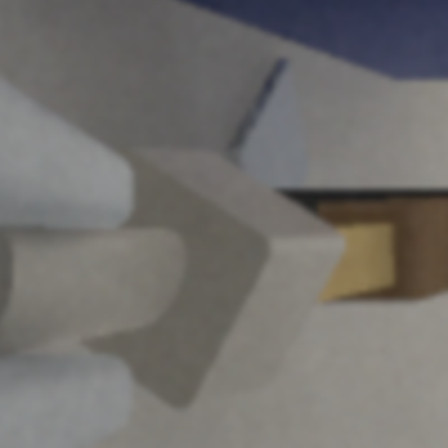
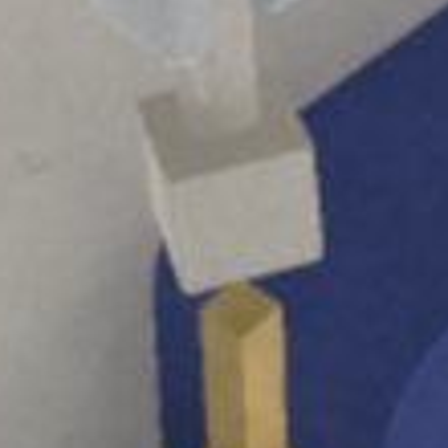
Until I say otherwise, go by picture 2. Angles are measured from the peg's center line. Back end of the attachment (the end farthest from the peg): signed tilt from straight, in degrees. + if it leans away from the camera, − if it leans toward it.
5°
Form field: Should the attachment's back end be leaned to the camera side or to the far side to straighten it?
The back end should be leaned 5° to the camera side.
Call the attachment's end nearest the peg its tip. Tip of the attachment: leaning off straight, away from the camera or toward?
Toward
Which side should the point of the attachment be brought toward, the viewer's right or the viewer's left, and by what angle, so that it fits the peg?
The viewer's left, 4°
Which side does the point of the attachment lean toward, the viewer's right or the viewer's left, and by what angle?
The viewer's right, 4°
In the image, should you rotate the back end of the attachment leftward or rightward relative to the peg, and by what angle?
Rightward, 4°
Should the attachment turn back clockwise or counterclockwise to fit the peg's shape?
counterclockwise
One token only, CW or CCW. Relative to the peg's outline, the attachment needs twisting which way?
CCW
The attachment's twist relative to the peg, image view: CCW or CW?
CW
